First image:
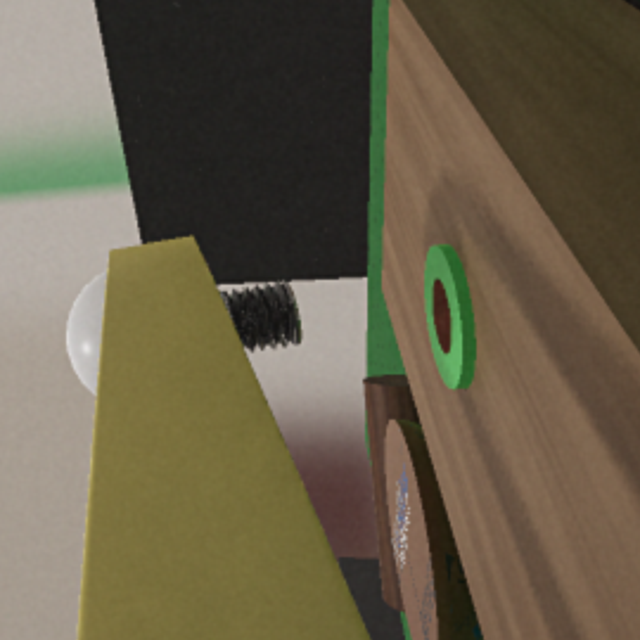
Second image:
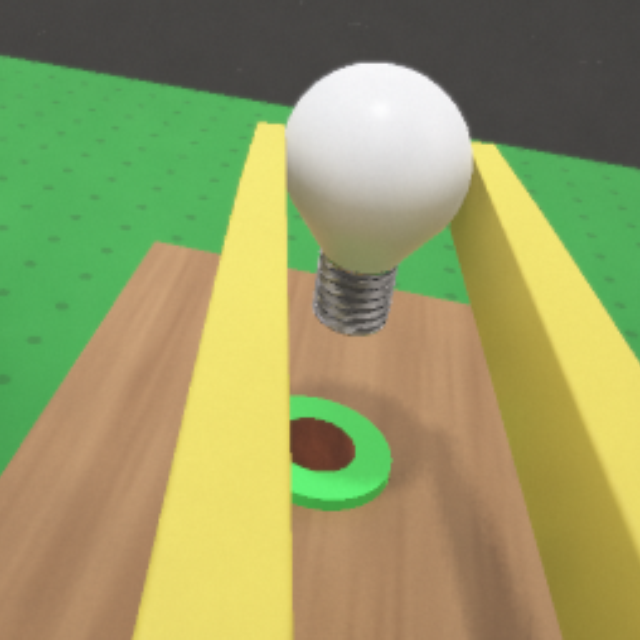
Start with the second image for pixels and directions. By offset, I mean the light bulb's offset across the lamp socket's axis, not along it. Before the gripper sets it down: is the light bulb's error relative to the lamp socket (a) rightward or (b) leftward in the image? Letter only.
a
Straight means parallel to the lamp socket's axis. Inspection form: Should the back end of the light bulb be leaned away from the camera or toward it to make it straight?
The back end should be leaned 10° away from the camera.
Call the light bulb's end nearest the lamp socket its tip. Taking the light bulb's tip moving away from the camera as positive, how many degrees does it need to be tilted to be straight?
-10°
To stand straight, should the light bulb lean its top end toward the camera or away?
away
